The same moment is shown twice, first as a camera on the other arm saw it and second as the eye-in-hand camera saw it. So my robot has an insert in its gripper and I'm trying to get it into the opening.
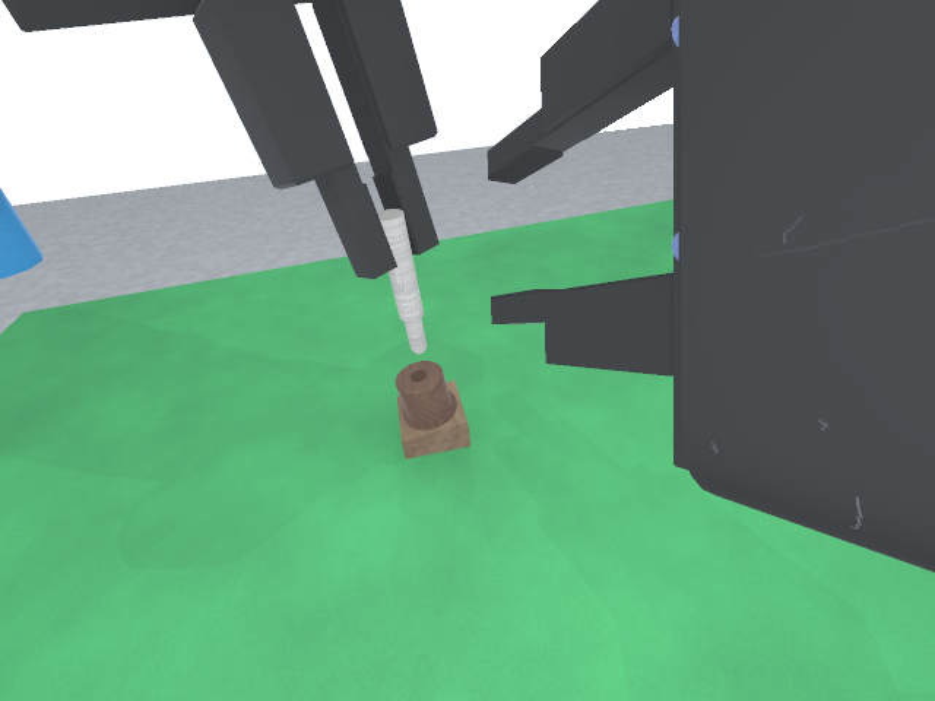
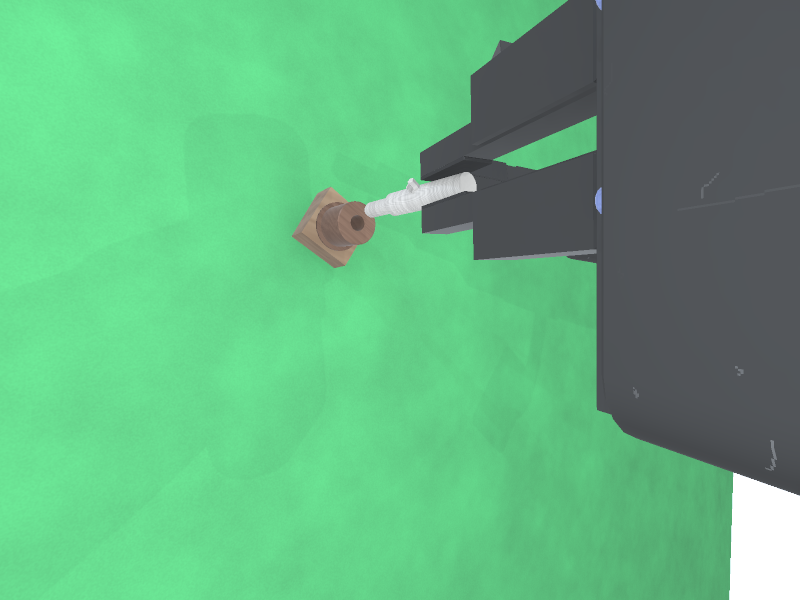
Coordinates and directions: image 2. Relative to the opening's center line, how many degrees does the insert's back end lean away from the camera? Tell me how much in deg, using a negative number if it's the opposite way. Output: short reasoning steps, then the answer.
Tip at x=368, y=210
50 mm back along its center line: x=458, y=188
If it were straight, that would be at x=448, y=191
The difference has a component of 10.6 px further from the camera
At about 2.22 px/mm, that's 10.6 / 2.22 = 4.8 mm
Its back end leans asin(4.8 / 50) = 6° that way, so its tip points nearer to the camera
=> 6
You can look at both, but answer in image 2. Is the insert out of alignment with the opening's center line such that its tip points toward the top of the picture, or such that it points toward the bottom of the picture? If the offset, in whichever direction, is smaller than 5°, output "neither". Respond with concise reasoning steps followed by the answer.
Tip at x=368, y=210
50 mm back along its center line: x=458, y=188
If it were straight, that would be at x=448, y=191
The difference has a component of 1.3 px toward the top of the picture
At about 3.14 px/mm, that's 1.3 / 3.14 = 0.4 mm
Its back end leans asin(0.4 / 50) = 0° that way
=> neither
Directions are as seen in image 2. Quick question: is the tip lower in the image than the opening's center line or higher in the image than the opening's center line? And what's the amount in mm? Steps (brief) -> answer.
Tip at x=368, y=210, opening at x=357, y=223
Gap along the axis ≈ 10.0 mm
Pushed straight in, it lands at x=357, y=213
Its miss has a component of 9.4 px toward the top of the picture
Scale that way ≈ 2.29 px/mm
Offset = 9.4 / 2.29 = 4.1 mm
=> Higher, 4.1 mm
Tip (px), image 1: x=419, y=350
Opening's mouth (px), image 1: x=418, y=375
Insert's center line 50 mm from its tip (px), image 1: x=392, y=227
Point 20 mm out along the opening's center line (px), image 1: x=404, y=335
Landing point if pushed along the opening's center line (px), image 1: x=426, y=369
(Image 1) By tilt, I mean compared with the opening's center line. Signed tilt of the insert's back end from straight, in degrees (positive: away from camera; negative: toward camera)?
-4°
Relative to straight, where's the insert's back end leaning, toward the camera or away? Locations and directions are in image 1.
It's leaning toward the camera.
